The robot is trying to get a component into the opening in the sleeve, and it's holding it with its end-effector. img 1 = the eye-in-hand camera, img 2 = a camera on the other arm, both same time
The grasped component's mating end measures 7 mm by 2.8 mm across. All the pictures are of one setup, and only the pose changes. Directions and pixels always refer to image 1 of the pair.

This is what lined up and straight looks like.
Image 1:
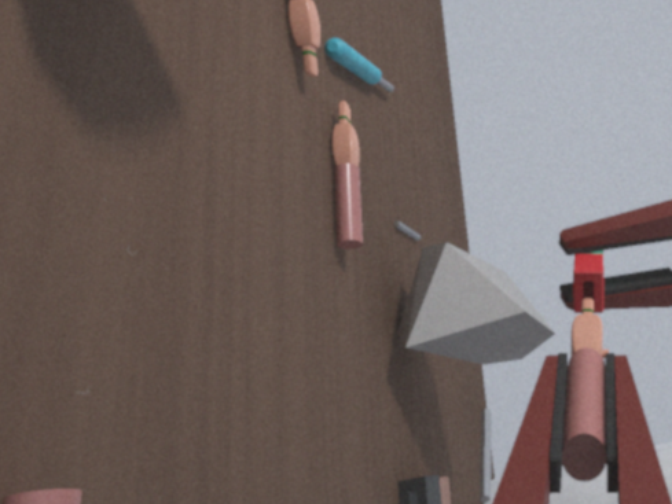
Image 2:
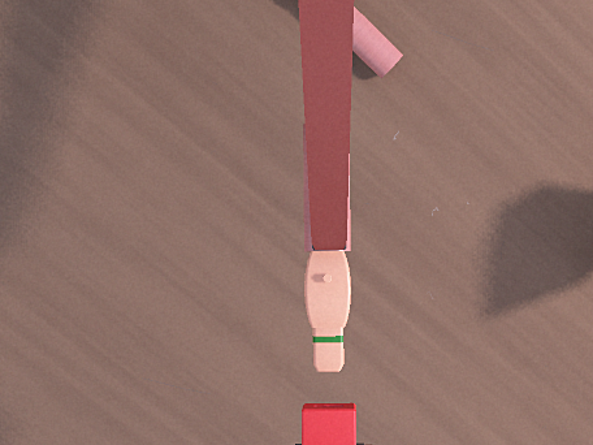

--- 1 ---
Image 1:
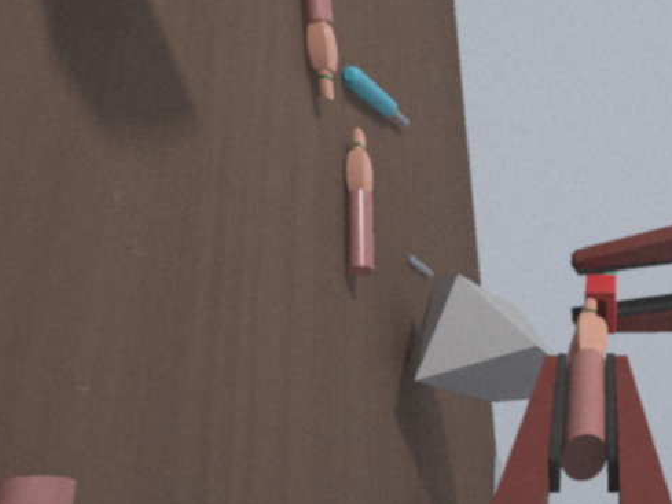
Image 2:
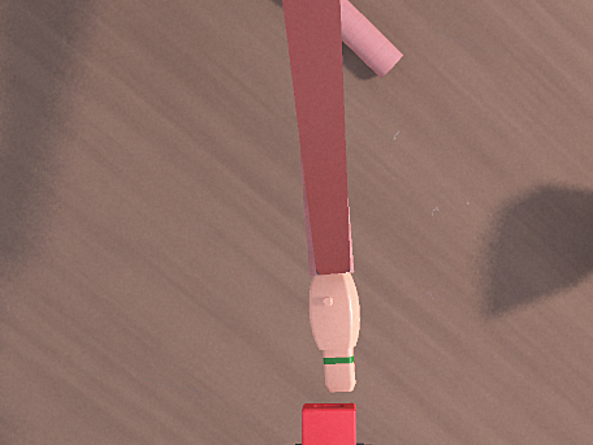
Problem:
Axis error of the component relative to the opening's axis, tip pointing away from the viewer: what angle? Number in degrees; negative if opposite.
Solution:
-4
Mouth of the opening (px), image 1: (600, 313)
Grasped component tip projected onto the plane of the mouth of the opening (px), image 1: (588, 303)
